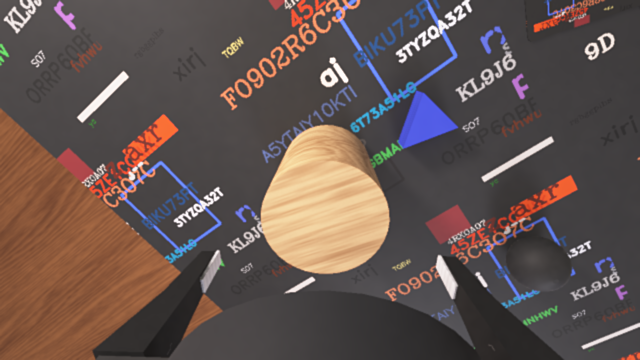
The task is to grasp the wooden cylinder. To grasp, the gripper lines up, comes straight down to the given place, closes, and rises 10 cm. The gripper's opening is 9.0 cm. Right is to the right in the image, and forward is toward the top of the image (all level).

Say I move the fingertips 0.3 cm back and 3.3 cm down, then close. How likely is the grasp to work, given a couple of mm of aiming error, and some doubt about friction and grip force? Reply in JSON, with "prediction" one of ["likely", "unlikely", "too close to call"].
{"prediction": "unlikely"}
